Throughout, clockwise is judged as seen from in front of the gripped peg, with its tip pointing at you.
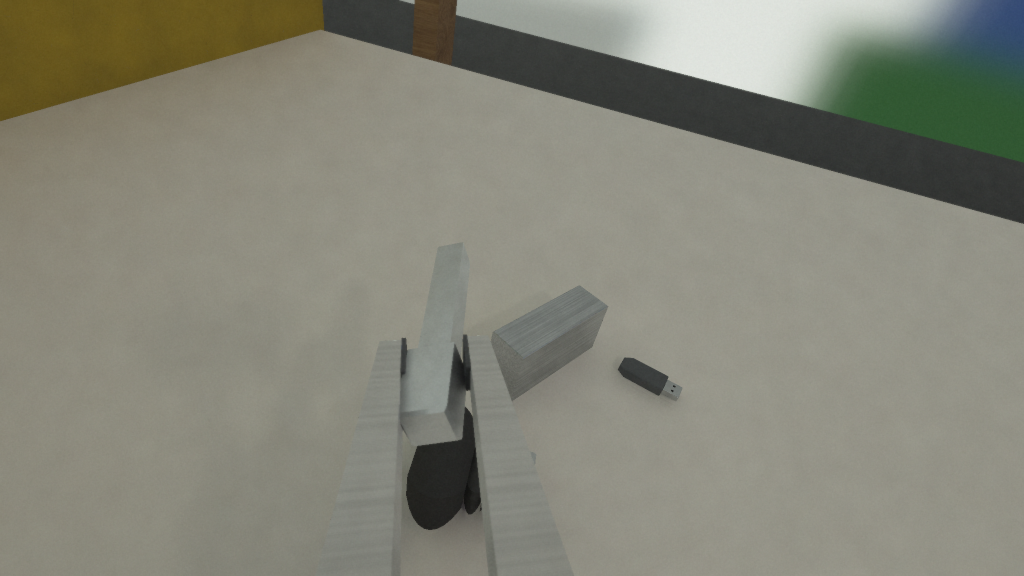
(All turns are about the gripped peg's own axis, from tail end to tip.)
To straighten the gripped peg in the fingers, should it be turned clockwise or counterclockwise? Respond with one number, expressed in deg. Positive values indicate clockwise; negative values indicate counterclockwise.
-16
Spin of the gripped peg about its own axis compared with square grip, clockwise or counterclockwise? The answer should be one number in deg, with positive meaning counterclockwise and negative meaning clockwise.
-16
